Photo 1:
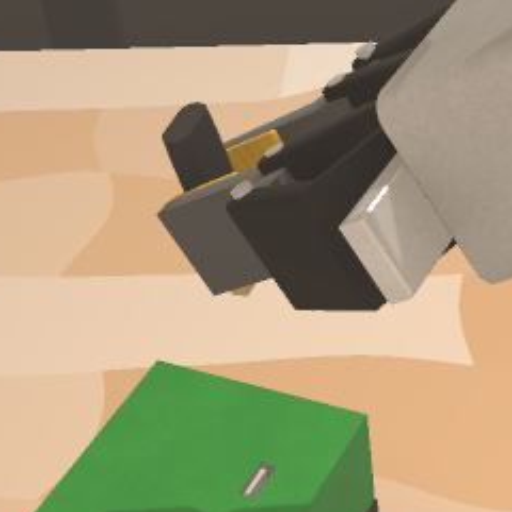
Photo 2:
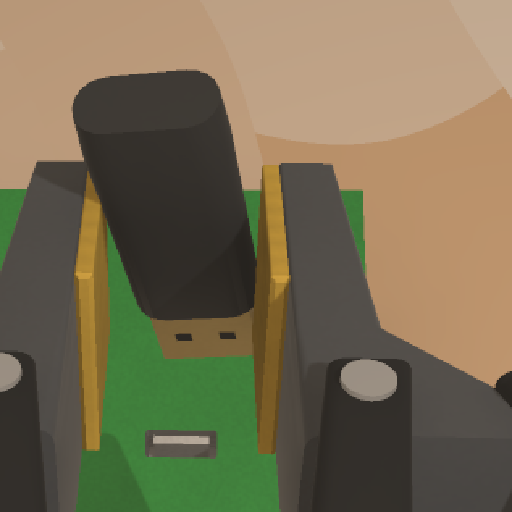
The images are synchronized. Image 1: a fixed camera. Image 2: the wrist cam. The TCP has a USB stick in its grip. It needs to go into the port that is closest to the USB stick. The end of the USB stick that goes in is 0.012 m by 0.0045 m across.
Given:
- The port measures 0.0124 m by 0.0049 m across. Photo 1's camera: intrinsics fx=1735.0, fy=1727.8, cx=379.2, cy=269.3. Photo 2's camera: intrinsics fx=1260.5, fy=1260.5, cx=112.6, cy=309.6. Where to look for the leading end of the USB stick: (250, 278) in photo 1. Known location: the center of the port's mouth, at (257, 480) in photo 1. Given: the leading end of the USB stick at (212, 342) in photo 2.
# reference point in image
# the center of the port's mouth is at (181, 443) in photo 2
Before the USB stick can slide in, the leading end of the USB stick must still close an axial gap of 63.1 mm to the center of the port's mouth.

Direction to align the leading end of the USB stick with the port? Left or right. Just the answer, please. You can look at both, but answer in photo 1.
Left

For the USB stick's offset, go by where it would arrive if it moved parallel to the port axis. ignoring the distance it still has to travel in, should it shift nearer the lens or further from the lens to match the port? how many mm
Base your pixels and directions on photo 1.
nearer the lens, 3.1 mm

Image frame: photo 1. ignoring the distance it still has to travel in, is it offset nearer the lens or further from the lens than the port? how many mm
further from the lens, 3.1 mm

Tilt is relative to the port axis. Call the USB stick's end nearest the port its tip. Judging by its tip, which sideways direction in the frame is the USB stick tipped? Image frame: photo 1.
Right

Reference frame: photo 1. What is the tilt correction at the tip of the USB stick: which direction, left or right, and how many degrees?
Left, 12°

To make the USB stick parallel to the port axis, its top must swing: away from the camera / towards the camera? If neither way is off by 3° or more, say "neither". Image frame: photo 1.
neither
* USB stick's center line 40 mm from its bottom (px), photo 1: (195, 149)
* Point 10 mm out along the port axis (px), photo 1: (253, 452)
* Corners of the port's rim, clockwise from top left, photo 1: (260, 461), (277, 466), (255, 498), (238, 493)
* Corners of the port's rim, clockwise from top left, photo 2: (145, 429), (217, 430), (216, 458), (144, 456)
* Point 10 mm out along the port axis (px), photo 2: (179, 428)
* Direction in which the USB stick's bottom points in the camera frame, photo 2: [0.20, 0.49, 0.85]
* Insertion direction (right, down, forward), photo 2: [0.08, 0.35, 0.94]
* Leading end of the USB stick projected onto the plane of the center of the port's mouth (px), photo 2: (212, 460)
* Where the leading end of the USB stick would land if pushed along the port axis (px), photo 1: (277, 468)
